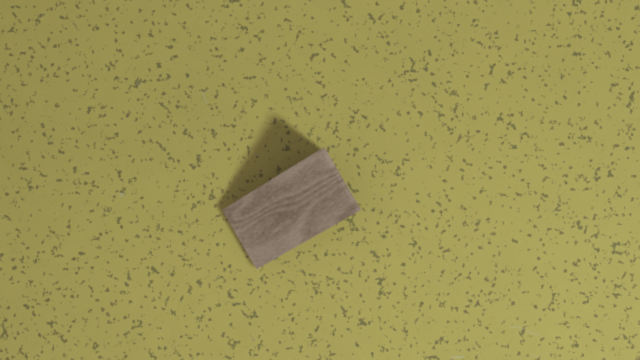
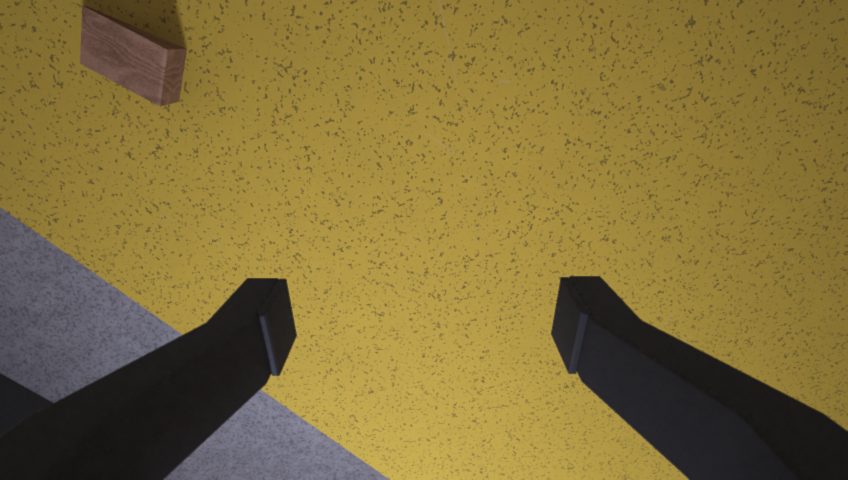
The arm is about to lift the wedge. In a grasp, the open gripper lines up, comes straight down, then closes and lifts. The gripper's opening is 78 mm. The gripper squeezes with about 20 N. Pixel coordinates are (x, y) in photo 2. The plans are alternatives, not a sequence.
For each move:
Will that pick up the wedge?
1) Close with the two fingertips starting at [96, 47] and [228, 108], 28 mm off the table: No
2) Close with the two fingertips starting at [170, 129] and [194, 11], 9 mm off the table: Yes
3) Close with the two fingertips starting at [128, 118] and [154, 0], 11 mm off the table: Yes
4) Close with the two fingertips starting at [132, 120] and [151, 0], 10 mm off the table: Yes
